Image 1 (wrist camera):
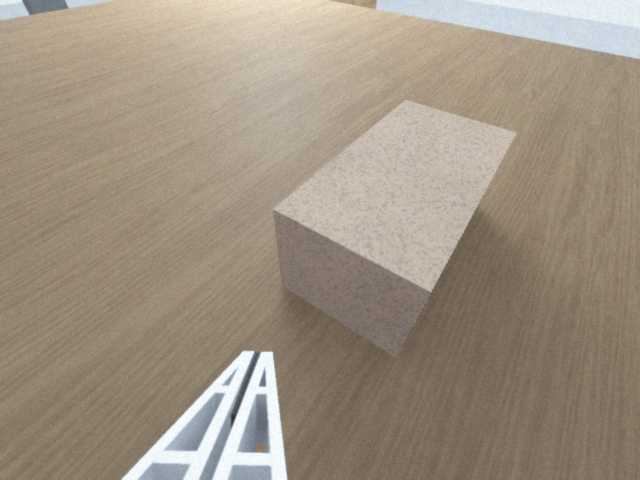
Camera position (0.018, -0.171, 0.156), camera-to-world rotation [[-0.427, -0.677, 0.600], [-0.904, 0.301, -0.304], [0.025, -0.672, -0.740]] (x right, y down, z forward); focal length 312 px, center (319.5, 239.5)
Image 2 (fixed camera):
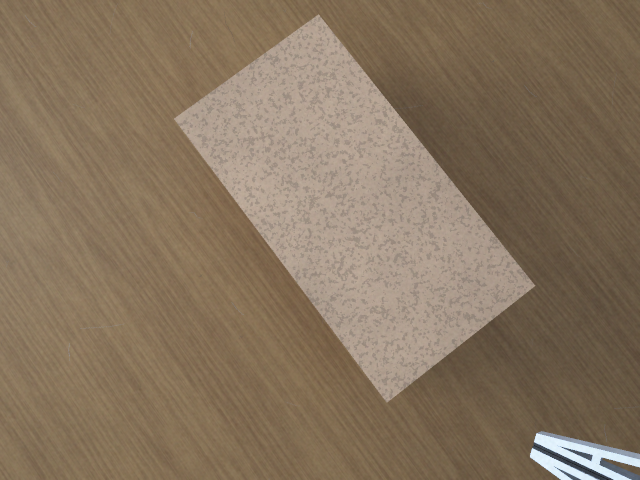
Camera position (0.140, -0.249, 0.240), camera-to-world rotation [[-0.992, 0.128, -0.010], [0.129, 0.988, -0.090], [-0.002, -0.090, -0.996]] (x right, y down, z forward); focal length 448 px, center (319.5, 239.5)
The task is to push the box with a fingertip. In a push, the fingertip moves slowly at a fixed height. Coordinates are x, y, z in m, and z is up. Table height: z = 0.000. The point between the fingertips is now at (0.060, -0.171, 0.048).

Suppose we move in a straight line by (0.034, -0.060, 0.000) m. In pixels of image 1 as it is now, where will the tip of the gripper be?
(359, 244)

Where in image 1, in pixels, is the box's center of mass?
(401, 207)

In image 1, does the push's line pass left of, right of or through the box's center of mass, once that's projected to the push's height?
Through it

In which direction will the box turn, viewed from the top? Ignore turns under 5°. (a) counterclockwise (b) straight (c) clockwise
b

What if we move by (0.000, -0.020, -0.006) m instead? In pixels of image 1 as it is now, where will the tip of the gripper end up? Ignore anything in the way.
(312, 350)
